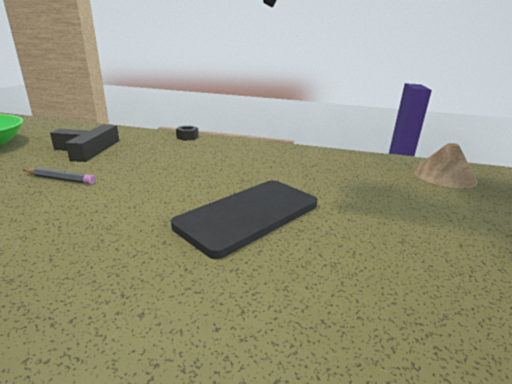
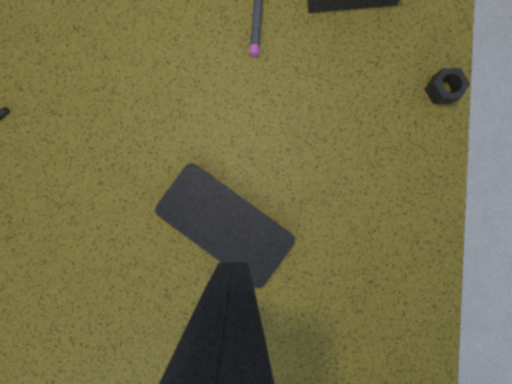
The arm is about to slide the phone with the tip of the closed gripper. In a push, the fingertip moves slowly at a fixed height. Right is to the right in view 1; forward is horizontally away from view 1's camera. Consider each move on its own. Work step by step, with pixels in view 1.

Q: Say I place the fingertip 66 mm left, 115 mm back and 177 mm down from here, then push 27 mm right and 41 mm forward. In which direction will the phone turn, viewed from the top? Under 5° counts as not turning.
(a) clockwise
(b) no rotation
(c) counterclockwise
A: Center of mass: [249, 212]
Path: [166, 270] to [211, 239]
Looking along the push, its line passes 1 mm right of the center of mass.
That leaves almost no lever to turn it.
Answer: b

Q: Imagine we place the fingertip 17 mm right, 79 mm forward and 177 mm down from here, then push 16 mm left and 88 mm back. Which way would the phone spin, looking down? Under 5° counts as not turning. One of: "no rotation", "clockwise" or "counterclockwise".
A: Center of mass: [249, 212]
Path: [271, 172] to [258, 204]
Looking along the push, its line passes 6 mm left of the center of mass.
Pushing on the left turns it clockwise.
Answer: clockwise

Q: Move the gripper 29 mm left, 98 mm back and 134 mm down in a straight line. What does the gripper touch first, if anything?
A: Path of the gripper's tip: [267, 5] to [220, 208]
Height above the table: 182 mm to 47 mm
Nothing is in the way.
Answer: Nothing

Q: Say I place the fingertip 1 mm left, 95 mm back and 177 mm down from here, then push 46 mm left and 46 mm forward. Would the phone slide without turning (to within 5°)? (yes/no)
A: Center of mass: [249, 212]
Path: [256, 256] to [205, 223]
Looking along the push, its line passes 45 mm left of the center of mass.
Pushing on the left turns it clockwise.
Answer: no

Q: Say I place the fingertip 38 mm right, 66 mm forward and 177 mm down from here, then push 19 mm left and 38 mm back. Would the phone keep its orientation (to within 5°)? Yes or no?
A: Center of mass: [249, 212]
Path: [288, 177] to [274, 190]
The line of the push goes through the center of mass.
That leaves almost no lever to turn it.
Answer: Yes

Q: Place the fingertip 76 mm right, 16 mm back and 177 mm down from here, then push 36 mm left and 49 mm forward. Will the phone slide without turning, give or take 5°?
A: Center of mass: [249, 212]
Path: [333, 211] to [293, 189]
Looking along the push, its line passes 72 mm right of the center of mass.
Pushing on the right turns it counterclockwise.
Answer: No
